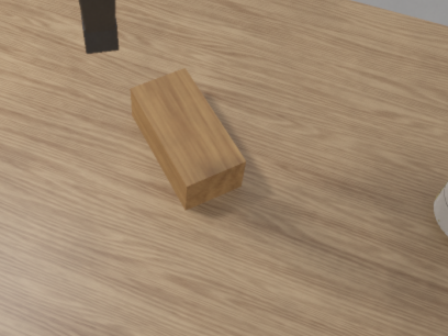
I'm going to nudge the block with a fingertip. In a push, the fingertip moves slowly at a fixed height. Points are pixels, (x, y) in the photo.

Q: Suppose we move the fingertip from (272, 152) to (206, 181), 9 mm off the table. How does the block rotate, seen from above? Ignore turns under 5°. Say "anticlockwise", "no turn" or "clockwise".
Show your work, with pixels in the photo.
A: In the photo, it goes mostly left.
The center of mass is at (185, 136). Projected to the push's height, it's at (184, 144).
The push's line passes below the center of mass.
Pushing left, below the center of mass, turns it clockwise.
Answer: clockwise
